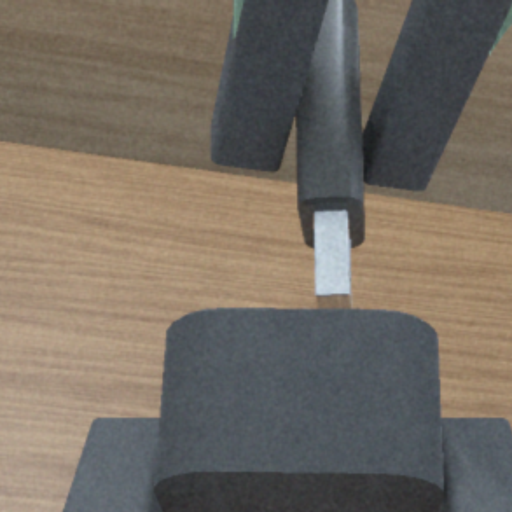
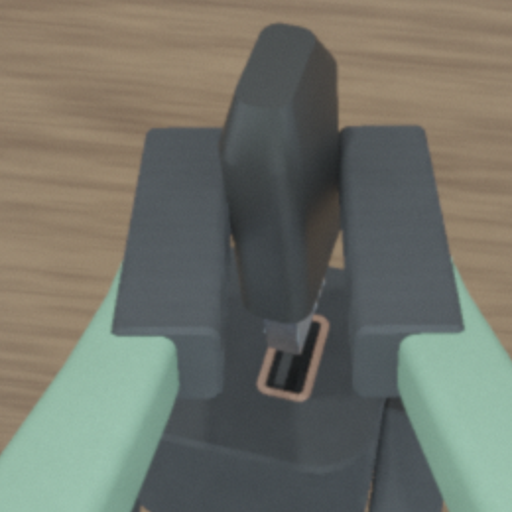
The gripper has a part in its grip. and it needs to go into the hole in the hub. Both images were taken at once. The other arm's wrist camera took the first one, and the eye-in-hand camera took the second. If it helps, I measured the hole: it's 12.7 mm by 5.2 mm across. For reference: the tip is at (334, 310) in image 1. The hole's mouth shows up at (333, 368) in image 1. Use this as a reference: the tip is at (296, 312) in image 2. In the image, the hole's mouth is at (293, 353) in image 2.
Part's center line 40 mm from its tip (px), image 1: (328, 45)
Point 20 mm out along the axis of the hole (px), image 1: (334, 239)
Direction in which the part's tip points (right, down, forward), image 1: [0.02, 0.98, -0.21]
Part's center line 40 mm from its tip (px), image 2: (280, 116)
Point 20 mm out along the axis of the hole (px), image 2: (298, 253)
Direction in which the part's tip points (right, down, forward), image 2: [0.06, 0.63, 0.78]
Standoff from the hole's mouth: 8.8 mm
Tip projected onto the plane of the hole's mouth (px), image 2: (294, 354)
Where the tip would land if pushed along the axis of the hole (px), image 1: (334, 368)

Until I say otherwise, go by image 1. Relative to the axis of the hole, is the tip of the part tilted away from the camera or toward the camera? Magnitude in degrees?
Away, 10°

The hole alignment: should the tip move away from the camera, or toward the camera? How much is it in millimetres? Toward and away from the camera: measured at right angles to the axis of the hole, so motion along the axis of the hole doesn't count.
0.0 mm

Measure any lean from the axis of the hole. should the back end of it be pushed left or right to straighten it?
right

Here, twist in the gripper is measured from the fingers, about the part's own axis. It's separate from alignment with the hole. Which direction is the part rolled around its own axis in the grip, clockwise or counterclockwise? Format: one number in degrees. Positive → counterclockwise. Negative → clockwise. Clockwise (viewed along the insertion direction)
-18
